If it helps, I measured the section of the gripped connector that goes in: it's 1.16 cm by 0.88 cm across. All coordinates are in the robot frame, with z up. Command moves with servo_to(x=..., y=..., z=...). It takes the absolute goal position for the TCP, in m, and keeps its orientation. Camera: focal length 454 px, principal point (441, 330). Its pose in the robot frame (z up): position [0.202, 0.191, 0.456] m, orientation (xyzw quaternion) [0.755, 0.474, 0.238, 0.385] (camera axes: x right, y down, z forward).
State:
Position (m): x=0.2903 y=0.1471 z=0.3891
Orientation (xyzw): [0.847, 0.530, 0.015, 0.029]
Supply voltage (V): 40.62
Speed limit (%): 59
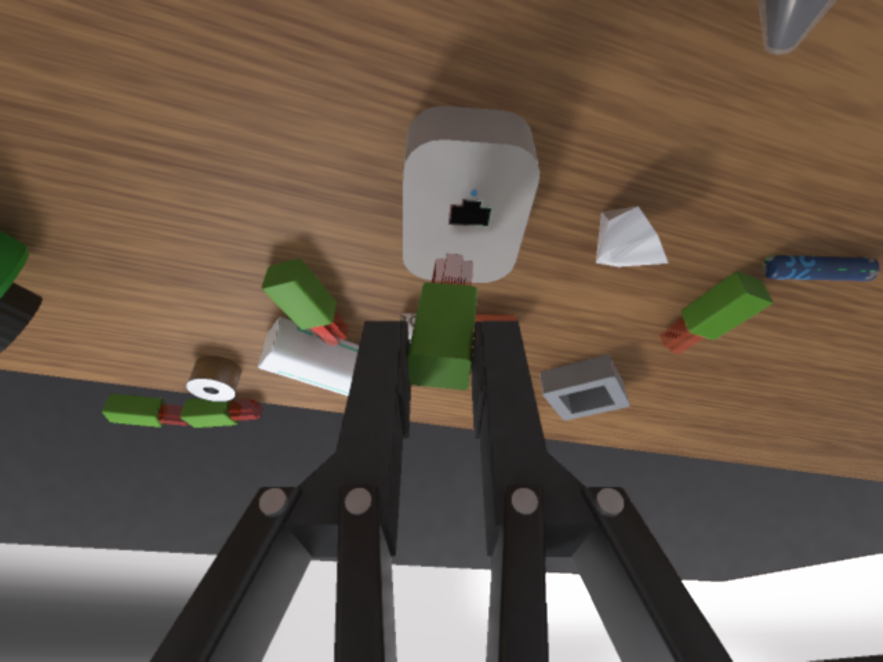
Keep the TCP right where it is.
servo_to(x=0.2903, y=0.1471, z=0.3891)

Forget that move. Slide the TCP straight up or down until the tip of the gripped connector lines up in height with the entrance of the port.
servo_to(x=0.2903, y=0.1471, z=0.3804)
